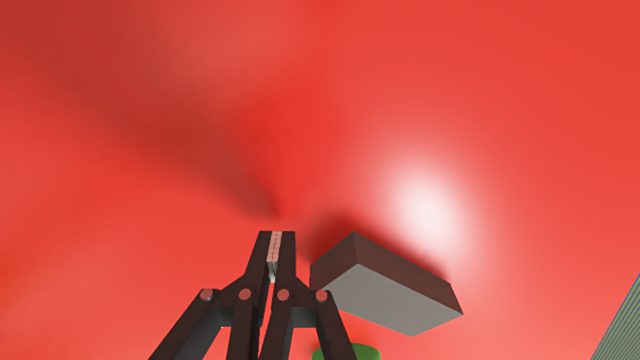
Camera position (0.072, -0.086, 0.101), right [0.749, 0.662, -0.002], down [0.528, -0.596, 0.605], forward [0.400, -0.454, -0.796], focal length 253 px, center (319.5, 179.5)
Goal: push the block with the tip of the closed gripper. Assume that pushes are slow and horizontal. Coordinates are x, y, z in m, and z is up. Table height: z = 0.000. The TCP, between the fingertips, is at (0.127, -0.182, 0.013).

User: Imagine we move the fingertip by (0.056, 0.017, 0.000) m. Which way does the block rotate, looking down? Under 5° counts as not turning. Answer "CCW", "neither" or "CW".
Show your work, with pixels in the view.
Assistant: The push goes from (278, 242) to (372, 269).
In the view, it goes mostly right.
The center of mass is at (385, 290).
The push's line passes above the center of mass.
Pushing right, above the center of mass, turns it clockwise.
Answer: CW

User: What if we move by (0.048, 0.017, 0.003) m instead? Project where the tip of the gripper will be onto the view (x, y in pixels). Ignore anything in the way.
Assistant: (363, 268)

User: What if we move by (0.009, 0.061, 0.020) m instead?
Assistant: (386, 215)

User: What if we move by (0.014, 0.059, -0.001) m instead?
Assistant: (381, 190)

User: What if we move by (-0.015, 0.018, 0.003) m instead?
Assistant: (274, 215)

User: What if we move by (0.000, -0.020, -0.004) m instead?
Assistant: (259, 253)

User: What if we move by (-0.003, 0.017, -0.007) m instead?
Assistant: (294, 213)
